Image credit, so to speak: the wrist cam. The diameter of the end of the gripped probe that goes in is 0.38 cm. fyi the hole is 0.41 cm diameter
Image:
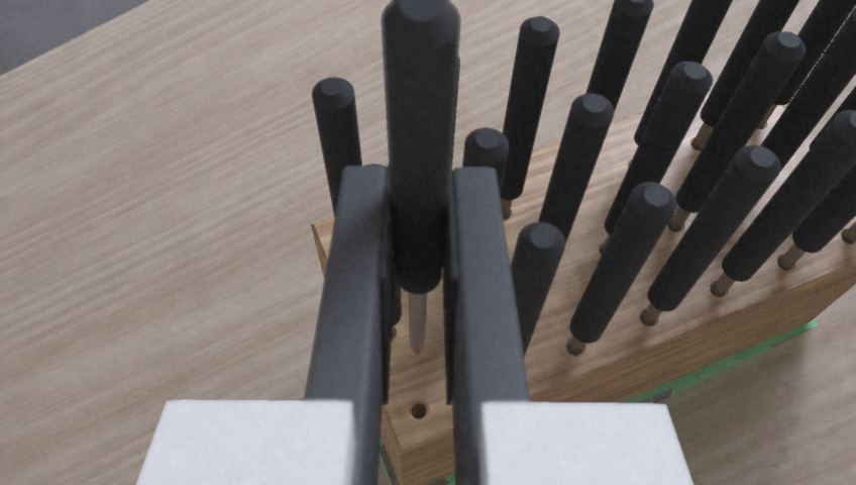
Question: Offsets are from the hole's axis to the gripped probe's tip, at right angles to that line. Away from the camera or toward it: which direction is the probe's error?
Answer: Away from the camera.
